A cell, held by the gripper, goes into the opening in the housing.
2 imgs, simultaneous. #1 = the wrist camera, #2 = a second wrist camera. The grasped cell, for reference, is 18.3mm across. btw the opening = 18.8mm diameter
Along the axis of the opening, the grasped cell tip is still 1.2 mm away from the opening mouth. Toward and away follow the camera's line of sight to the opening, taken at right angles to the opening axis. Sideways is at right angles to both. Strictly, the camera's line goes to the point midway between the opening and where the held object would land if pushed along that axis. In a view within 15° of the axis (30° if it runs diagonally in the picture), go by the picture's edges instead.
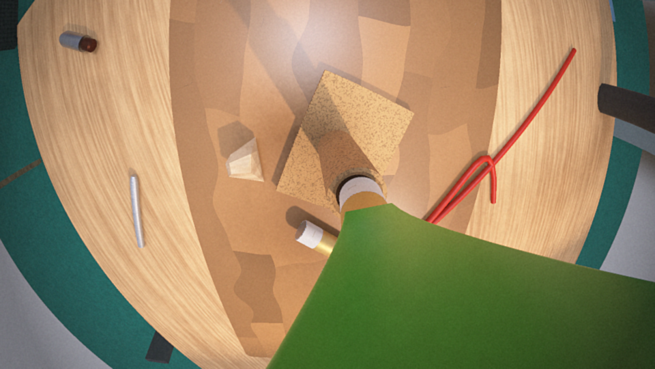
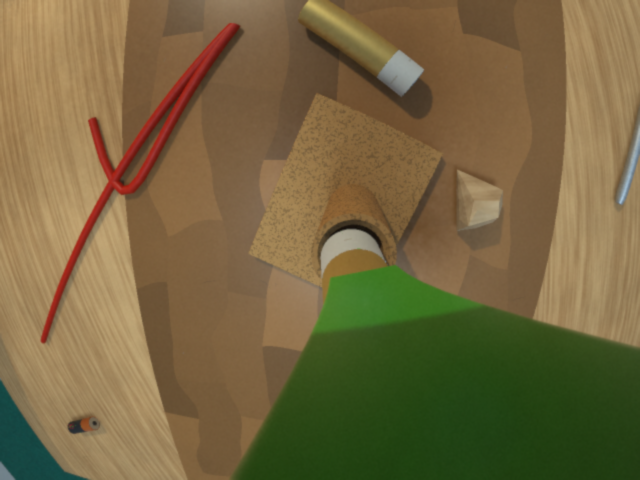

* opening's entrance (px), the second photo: (353, 255)
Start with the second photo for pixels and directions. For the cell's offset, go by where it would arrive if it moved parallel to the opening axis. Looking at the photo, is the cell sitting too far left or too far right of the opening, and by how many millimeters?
Too far left, 1.1 mm
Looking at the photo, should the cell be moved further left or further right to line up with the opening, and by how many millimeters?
Further right, 1.1 mm
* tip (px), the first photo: (360, 197)
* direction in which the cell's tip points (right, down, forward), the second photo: [0.00, -0.35, 0.94]
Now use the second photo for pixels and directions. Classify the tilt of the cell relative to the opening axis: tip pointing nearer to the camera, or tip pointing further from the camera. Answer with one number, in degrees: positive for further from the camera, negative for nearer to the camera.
-5
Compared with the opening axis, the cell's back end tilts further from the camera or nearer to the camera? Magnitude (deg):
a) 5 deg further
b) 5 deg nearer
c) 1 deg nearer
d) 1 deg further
a
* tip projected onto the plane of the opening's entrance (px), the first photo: (360, 195)
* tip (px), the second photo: (350, 257)
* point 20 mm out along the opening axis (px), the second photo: (354, 280)
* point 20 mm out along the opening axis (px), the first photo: (368, 221)
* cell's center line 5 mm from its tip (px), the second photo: (352, 264)
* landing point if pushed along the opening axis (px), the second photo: (350, 256)
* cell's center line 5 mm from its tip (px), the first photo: (361, 202)
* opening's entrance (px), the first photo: (357, 196)
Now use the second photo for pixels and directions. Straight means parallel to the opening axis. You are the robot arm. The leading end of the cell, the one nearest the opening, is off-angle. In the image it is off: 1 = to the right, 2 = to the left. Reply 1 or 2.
2
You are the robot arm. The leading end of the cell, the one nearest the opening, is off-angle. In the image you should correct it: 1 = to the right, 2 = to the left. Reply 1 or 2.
1
